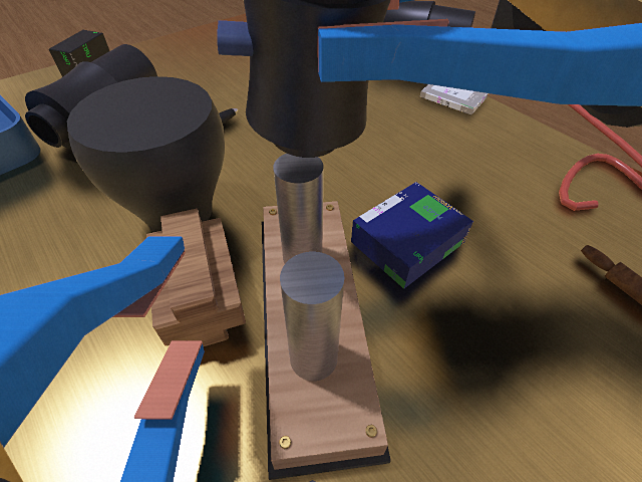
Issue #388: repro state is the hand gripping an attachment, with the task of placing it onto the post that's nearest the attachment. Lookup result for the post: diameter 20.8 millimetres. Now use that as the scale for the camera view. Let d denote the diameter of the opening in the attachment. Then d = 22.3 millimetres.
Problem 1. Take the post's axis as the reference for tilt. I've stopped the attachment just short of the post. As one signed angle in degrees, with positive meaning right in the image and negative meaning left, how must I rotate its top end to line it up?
-5°

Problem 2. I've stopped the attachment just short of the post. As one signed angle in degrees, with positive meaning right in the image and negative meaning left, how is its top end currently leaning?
5°

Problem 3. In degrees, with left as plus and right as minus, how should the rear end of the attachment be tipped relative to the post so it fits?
+5°

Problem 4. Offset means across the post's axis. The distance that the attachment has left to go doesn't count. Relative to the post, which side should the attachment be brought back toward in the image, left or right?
Left

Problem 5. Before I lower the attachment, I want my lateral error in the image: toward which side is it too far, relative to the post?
The right.

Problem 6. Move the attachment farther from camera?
No

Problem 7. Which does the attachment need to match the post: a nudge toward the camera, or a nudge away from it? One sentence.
It needs a nudge toward the camera.

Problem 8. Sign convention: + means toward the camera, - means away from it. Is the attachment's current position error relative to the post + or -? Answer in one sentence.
The error is -.
